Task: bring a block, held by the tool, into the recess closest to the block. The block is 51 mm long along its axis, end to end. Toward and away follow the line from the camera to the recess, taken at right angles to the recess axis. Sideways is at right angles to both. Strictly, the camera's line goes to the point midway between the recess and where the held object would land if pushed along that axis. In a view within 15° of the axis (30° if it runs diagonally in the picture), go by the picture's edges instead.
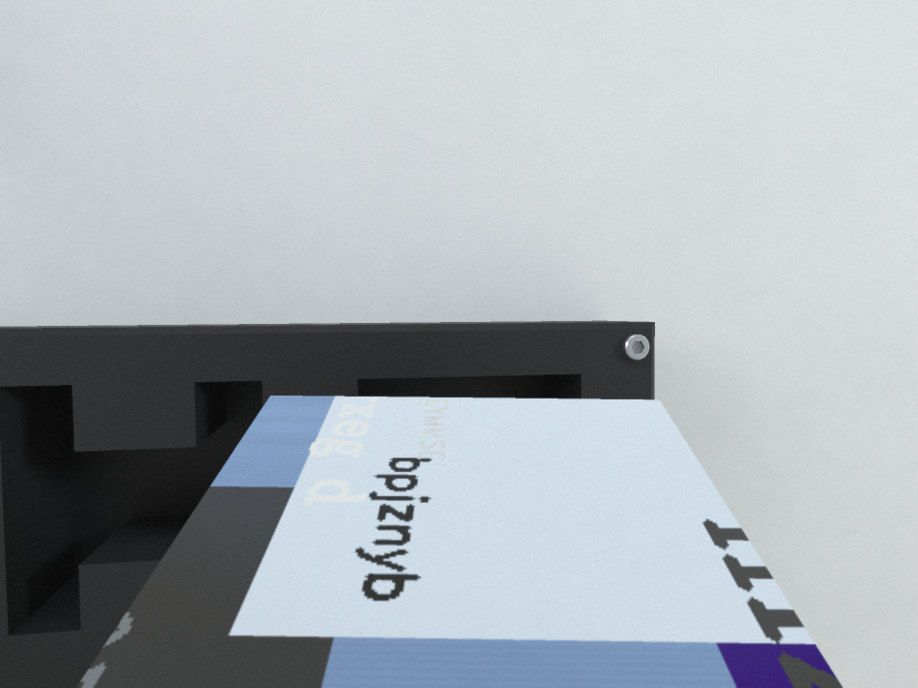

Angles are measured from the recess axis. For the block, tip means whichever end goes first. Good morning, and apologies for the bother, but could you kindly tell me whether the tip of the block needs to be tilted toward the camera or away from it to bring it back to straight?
Away

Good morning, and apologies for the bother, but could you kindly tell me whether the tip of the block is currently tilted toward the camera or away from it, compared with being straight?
Toward

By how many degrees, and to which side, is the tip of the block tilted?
17° to the right

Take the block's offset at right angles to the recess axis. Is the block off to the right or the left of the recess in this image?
The left

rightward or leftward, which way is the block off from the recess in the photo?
leftward

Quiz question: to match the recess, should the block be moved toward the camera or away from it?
Away from it

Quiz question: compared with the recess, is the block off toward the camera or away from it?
Toward it

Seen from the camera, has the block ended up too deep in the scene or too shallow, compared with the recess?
Too shallow
